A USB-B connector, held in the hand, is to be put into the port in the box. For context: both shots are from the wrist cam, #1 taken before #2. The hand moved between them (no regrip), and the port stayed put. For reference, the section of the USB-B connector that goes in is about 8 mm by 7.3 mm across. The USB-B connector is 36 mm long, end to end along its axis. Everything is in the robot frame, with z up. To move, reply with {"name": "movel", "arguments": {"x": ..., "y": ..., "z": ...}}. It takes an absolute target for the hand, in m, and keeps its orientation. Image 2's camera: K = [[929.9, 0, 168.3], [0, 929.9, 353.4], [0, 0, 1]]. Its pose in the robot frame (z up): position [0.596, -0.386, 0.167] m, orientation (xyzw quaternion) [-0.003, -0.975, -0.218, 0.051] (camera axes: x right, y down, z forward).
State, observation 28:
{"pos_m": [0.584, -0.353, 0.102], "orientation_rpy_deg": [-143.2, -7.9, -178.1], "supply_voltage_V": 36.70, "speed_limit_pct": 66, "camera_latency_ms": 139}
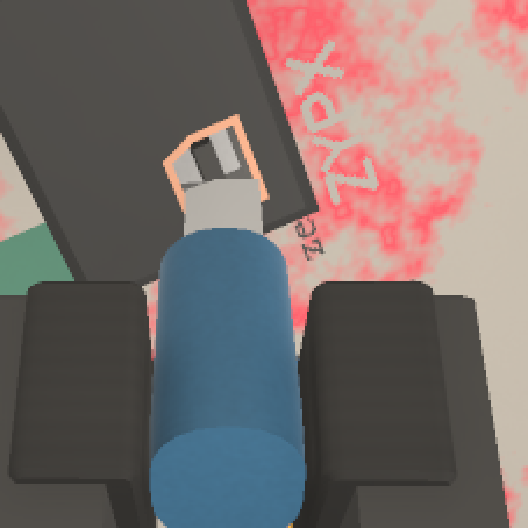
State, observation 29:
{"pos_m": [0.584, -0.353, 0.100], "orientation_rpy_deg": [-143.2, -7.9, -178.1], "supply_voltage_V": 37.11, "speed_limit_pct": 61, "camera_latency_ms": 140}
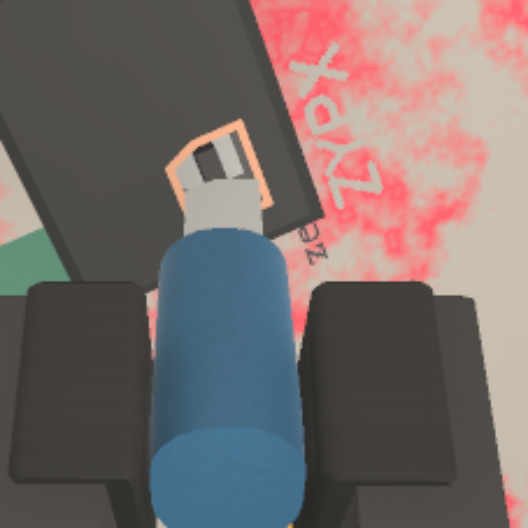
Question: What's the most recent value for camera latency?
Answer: 140 ms
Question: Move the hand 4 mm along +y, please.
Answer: {"name": "movel", "arguments": {"x": 0.584, "y": -0.349, "z": 0.100}}
